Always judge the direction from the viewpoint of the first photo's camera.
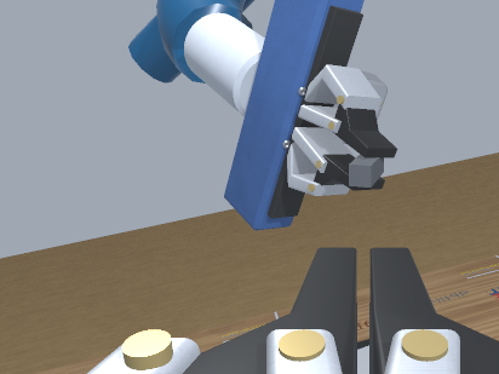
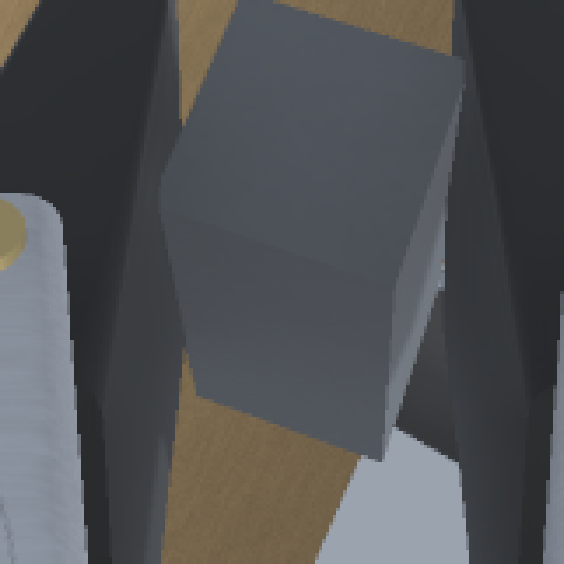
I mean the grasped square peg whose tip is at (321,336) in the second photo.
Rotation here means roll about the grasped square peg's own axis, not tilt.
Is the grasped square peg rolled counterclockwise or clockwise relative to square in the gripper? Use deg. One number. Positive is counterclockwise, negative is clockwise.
19.6
